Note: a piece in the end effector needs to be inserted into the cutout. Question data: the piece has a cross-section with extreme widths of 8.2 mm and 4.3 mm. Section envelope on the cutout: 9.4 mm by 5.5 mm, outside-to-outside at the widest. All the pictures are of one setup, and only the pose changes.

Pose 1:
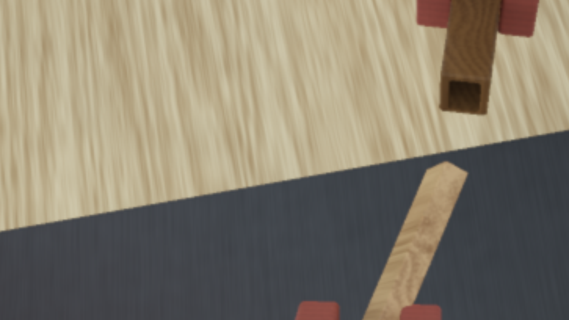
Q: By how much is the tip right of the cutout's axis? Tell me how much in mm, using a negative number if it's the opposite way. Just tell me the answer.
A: -1.1
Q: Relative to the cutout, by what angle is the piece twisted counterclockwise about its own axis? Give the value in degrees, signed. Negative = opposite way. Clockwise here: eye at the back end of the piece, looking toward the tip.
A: -26.1
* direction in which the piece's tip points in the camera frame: [0.38, -0.88, 0.27]
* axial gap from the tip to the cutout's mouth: 12.6 mm

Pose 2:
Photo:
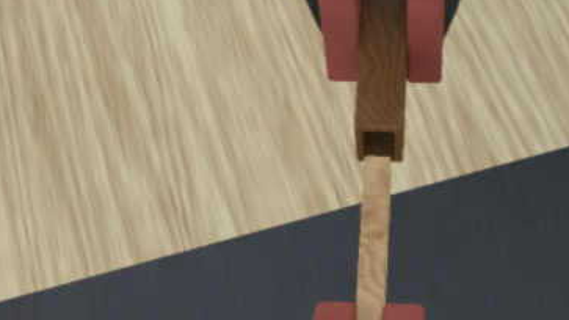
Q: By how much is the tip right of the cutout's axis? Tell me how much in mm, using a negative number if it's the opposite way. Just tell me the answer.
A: 0.0
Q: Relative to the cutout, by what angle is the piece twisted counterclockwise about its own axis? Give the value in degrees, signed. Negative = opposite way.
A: 0.0
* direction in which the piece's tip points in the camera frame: [0.04, -0.90, 0.43]
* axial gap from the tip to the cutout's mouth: 4.4 mm

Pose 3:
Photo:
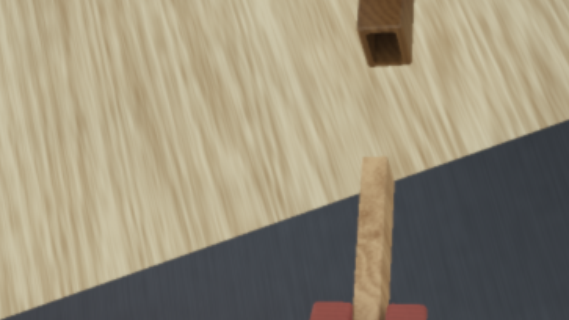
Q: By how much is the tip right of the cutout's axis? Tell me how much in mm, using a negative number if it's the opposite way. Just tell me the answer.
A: 0.0
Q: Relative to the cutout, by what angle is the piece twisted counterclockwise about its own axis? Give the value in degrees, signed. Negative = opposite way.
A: 0.0
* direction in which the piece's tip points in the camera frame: [0.04, -0.90, 0.43]
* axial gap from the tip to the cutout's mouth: 24.7 mm

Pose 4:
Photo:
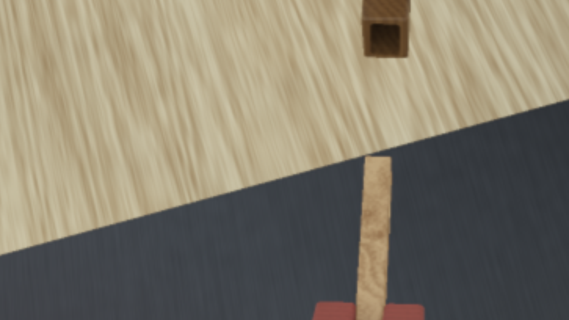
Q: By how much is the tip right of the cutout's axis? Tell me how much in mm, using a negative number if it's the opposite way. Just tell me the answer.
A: 0.0
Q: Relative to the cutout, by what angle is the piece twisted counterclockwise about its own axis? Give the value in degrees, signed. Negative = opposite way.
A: 0.0
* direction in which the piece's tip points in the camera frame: [0.05, -0.90, 0.43]
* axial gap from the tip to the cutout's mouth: 26.5 mm

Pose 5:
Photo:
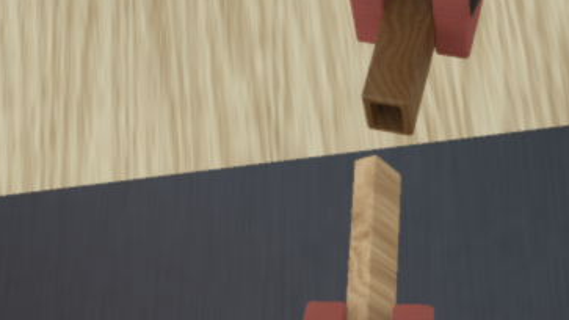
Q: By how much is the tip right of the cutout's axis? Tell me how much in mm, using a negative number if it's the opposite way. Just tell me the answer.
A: 0.6
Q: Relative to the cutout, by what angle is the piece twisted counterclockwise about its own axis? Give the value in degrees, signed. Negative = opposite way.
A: 28.3
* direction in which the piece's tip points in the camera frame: [0.04, -0.90, 0.43]
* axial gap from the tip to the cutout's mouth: 8.4 mm

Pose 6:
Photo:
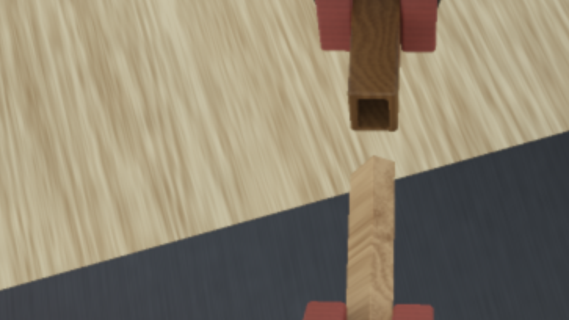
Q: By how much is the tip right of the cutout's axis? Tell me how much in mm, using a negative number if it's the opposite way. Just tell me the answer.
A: 0.3
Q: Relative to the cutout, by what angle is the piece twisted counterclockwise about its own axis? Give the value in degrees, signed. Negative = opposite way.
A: -31.5
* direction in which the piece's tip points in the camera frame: [0.02, -0.90, 0.43]
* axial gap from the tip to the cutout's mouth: 8.5 mm

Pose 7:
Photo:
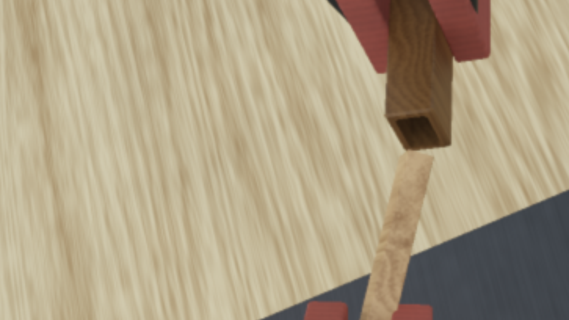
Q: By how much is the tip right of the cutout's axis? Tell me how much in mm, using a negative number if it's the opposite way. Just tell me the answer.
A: -0.2
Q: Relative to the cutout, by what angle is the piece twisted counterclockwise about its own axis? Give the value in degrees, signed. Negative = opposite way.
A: -30.3
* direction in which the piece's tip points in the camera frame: [0.23, -0.97, 0.11]
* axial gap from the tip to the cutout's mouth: 5.7 mm

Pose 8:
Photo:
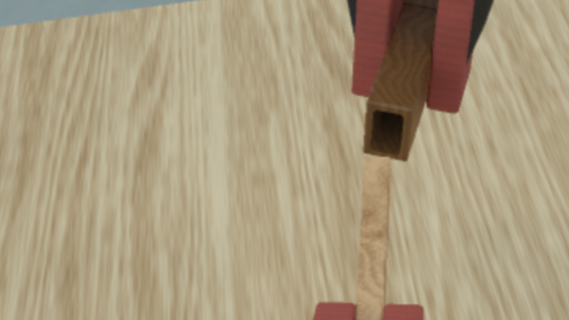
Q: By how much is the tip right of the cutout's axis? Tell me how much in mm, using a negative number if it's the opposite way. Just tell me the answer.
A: 0.5
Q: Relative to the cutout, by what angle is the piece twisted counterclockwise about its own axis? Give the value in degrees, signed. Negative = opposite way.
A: 2.6
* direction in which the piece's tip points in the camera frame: [0.04, -0.90, 0.43]
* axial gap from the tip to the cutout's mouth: 9.7 mm
